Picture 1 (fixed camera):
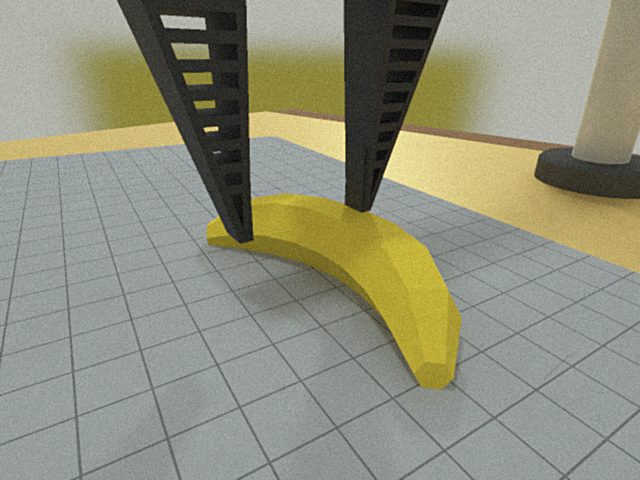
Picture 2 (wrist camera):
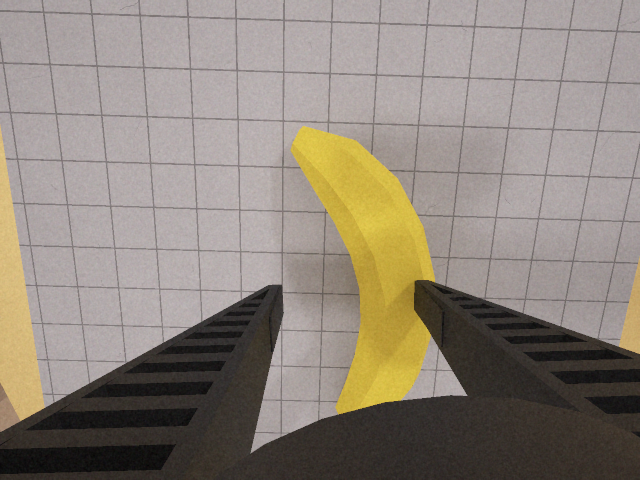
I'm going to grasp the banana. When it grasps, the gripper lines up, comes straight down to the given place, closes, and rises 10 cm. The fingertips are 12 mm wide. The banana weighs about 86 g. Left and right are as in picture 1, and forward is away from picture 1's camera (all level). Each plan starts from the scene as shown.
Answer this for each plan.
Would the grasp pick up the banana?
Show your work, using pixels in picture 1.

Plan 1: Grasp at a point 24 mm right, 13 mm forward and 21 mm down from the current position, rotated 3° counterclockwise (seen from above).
Open fingertips: (311, 269) and (393, 239)
Their height above the table: 9 mm
Way in: clear.
The fingers overlap it by 21 mm from their tips.
Width at the pads: 34 mm
Once gripped, the pads press on it about 5° from head-on.
Weight: about 86 g
Center of mass: (334, 249), 8 mm horizontally from the middle of where it's gripped
The pads can hold that.
Answer: Yes.

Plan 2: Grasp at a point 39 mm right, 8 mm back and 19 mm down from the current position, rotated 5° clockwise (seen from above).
Open fingertips: (343, 287) and (441, 258)
Their height above the table: 11 mm
Way in: clear.
The fingers overlap it by 18 mm from their tips.
Width at the pads: 33 mm
Once gripped, the pads press on it head-on.
Weight: about 86 g
Center of mass: (334, 249), 28 mm horizontally from the middle of where it's gripped
The pads can hold that.
Answer: Yes.

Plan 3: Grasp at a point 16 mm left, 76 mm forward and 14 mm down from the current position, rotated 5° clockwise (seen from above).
Open fingertips: (240, 201) and (320, 188)
Their height above the table: 17 mm
Way in: clear.
Between the pads: nothing. They close 8 mm to the side of it.
Answer: No.

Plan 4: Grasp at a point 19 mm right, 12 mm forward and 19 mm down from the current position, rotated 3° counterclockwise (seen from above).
Open fingertips: (300, 265) and (385, 236)
Their height above the table: 11 mm
Way in: clear.
The fingers overlap it by 18 mm from their tips.
Width at the pads: 35 mm
Once gripped, the pads press on it about 5° from head-on.
Weight: about 86 g
Center of mass: (334, 249), 8 mm horizontally from the middle of where it's gripped
The pads can hold that.
Answer: Yes.

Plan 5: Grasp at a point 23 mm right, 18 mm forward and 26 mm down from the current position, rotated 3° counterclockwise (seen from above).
Open fingertips: (308, 273) and (388, 243)
Their height above the table: 4 mm
Way in: clear.
The fingers overlap it by 25 mm from their tips.
Width at the pads: 35 mm
Once gripped, the pads press on it head-on.
Weight: about 86 g
Center of mass: (334, 249), 8 mm horizontally from the middle of where it's gripped
The pads can hold that.
Answer: Yes.
